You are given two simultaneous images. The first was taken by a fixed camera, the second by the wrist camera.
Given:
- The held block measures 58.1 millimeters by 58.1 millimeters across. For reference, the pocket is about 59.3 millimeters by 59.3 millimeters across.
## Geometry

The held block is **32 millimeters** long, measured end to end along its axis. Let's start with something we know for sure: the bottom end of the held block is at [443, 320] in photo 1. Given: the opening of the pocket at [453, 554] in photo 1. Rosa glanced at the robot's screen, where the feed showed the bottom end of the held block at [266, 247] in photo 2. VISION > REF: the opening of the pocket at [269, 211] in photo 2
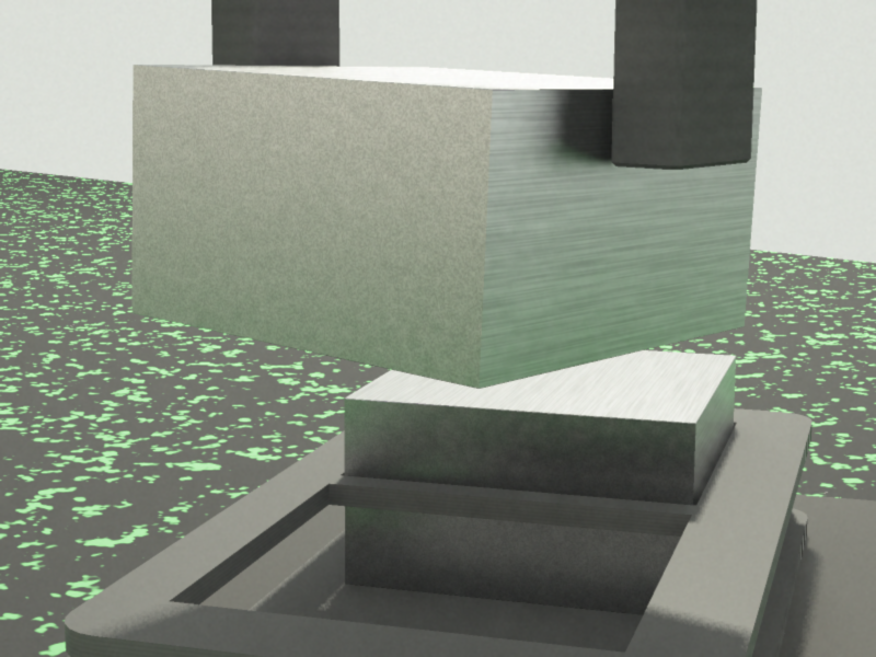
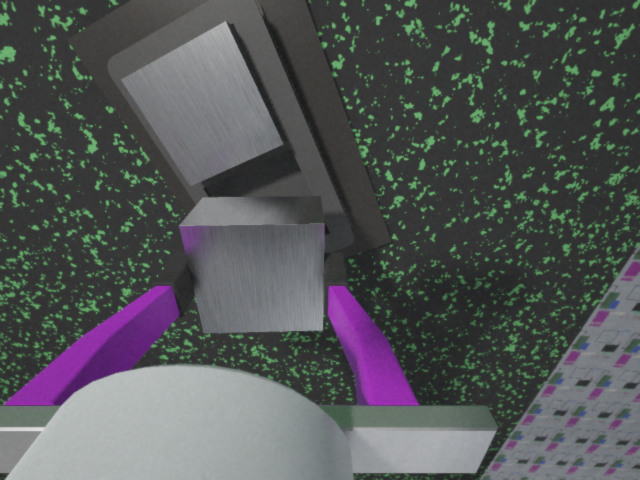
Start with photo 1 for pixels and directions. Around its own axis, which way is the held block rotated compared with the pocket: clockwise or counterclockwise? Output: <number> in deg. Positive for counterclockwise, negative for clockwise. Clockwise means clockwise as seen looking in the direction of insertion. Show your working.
Across its leading end, its midline runs from [289, 291] to [626, 354]
Matched to the pocket, that would run from [242, 301] to [660, 340]
So it's rolled about 23° clockwise
Answer: -23

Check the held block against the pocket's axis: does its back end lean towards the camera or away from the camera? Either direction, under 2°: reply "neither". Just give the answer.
neither

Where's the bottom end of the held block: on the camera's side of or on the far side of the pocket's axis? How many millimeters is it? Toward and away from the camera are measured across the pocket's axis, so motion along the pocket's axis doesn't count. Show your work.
Photo 1: leading end at [443, 320], pocket at [453, 554]
Photo 2: leading end at [266, 247], pocket at [269, 211]
Let g be the gap along the axis, d the offset away from photo 1's camera, and s the offset to the right in photo 1
s ≈ -1.5 mm
In photo 1 it looks 30.9 mm out along the axis: 0.95 g + 0.31 d = 30.9
In photo 2 it looks 4.7 mm across the axis (right is positive): -0.86 d + 0.5 s = 4.7
Solving: g = 34.6 mm, d = -6.3 mm
Answer: 6.3 mm to the camera's side
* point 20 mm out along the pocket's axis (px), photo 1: [454, 416]
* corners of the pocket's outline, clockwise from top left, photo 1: [168, 601], [328, 483], [692, 514], [625, 652]
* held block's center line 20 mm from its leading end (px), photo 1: [449, 170]
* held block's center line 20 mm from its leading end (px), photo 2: [261, 268]
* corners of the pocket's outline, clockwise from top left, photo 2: [203, 188], [291, 149], [330, 233], [250, 263]
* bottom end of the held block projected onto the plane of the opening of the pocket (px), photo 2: [274, 220]
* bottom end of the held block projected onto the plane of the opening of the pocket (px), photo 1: [442, 568]
